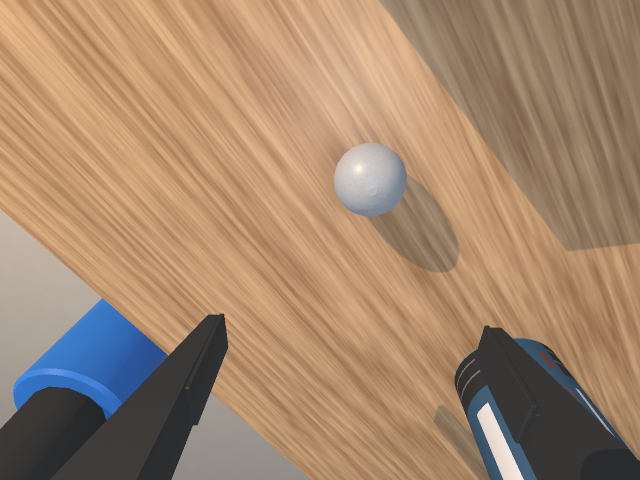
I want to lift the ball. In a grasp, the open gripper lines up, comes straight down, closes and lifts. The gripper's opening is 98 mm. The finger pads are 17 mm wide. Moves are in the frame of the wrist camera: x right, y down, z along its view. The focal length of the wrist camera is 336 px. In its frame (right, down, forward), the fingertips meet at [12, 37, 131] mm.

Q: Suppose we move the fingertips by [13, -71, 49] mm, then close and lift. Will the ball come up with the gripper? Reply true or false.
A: true

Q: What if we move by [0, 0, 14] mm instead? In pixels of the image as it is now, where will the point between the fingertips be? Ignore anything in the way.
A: [348, 326]

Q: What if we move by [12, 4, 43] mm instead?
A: [366, 320]

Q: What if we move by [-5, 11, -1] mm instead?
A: [339, 366]
